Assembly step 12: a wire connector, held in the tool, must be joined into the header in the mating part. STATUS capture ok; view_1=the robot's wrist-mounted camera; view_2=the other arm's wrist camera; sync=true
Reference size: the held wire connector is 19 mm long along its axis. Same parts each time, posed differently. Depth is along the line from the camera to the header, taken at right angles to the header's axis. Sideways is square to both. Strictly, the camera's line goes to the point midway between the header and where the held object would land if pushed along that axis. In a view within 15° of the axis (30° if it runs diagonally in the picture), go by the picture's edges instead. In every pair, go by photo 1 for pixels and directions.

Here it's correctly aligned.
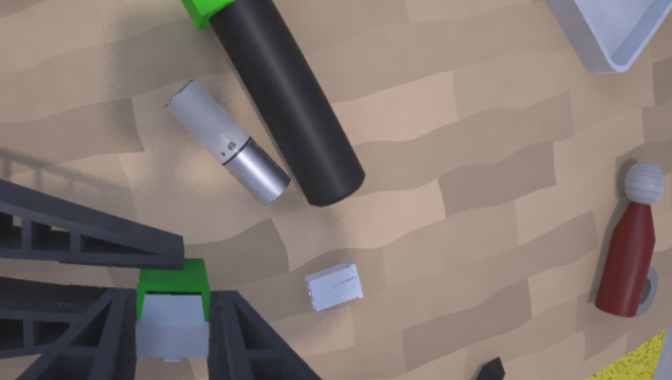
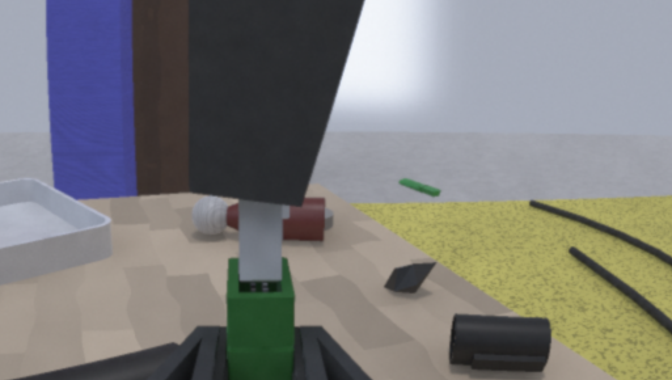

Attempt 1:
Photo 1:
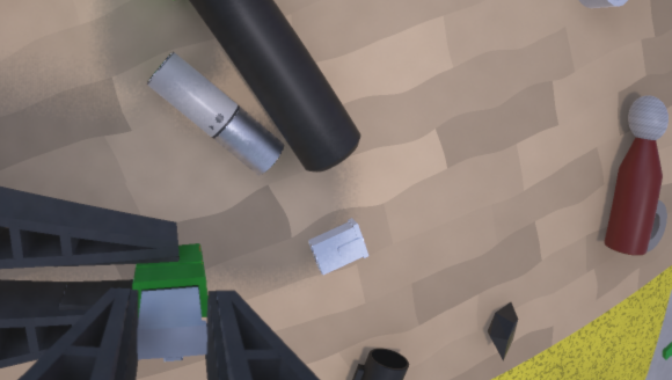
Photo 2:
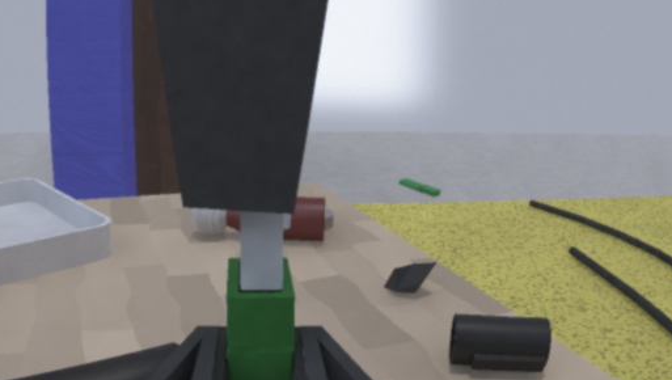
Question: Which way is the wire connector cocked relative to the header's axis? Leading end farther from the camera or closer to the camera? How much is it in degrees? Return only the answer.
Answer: 0 deg
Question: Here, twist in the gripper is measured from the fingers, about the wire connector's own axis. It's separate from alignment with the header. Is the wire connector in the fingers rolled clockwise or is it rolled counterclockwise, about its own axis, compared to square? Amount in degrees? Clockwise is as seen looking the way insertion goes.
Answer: counterclockwise, 6 deg
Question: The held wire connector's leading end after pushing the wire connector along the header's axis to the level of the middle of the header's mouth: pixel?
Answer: (171, 301)
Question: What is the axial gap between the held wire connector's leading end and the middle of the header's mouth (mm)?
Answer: 0.2 mm

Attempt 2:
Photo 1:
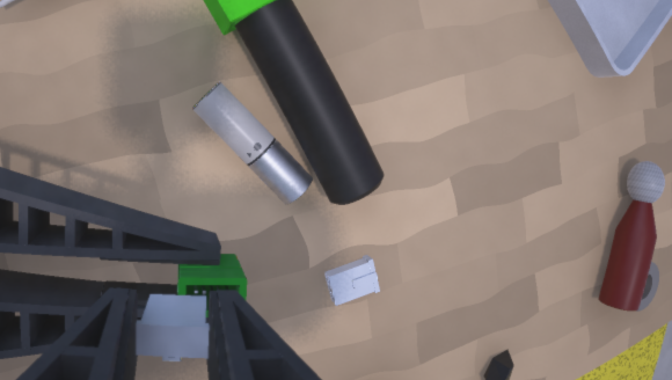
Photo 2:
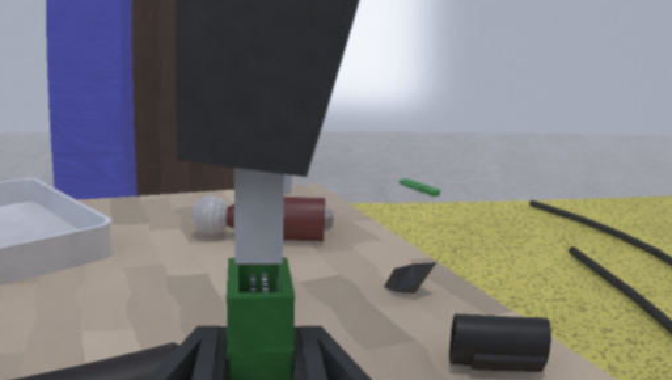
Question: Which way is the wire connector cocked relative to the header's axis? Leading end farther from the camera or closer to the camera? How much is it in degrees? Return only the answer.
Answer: 0 deg
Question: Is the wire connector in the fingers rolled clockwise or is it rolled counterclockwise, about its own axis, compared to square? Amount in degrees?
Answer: 0 deg
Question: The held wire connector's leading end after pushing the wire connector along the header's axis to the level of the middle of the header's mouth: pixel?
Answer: (178, 295)
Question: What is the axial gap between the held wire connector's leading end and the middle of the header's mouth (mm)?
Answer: 8.5 mm

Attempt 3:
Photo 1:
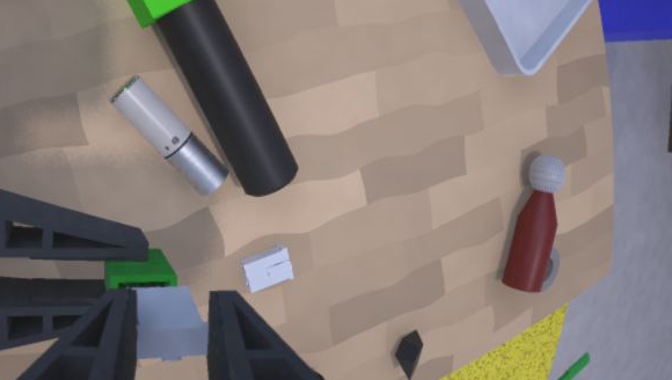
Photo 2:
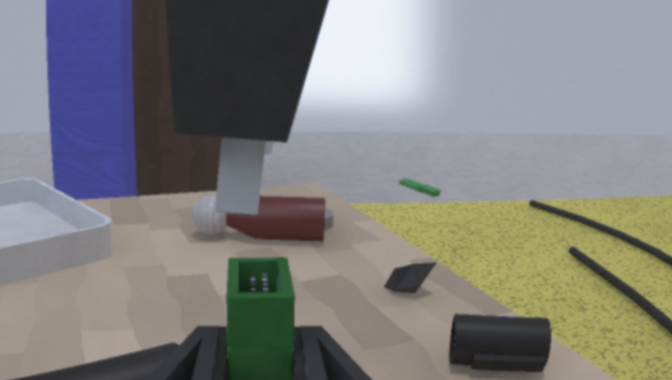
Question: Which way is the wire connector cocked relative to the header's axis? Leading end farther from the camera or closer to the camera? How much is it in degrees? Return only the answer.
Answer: closer, 5 deg
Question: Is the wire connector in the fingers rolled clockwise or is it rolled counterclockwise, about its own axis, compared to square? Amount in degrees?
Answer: clockwise, 1 deg
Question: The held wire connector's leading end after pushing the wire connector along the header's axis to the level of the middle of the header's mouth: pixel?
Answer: (150, 280)
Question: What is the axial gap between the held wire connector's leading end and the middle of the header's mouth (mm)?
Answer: 12.4 mm

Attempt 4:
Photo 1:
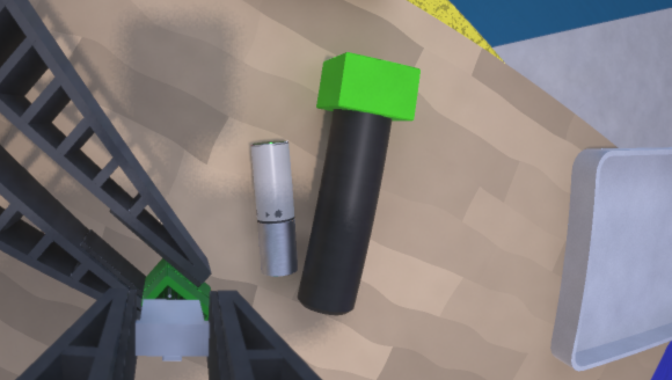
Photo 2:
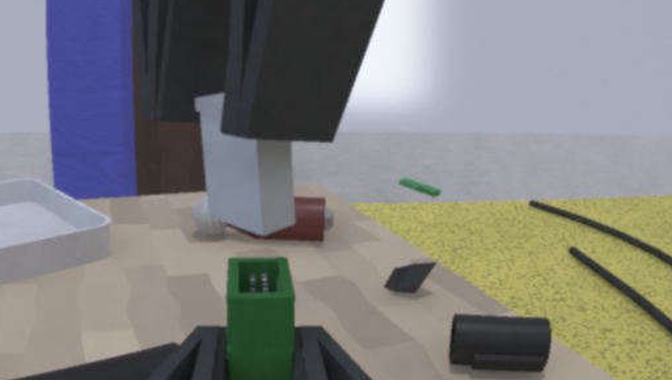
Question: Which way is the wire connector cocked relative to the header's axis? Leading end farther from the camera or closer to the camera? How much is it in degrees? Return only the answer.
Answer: farther, 4 deg
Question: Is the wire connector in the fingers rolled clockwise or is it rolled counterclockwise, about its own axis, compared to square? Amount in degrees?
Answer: 0 deg
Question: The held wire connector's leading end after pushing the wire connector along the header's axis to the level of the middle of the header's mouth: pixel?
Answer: (171, 297)
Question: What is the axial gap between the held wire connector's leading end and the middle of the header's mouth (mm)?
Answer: 10.8 mm

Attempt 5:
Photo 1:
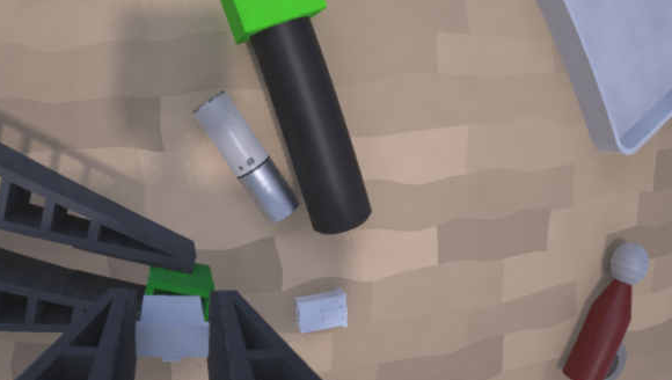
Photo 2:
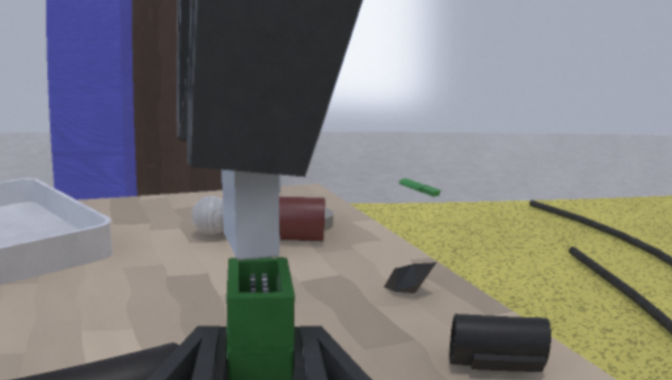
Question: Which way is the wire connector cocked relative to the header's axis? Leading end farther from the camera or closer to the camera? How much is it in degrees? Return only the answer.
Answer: farther, 1 deg
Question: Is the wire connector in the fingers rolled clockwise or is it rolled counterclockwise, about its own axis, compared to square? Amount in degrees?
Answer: 0 deg
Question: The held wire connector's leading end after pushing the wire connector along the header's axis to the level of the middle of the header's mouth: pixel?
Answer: (171, 299)
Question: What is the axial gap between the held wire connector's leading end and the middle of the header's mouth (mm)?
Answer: 6.2 mm
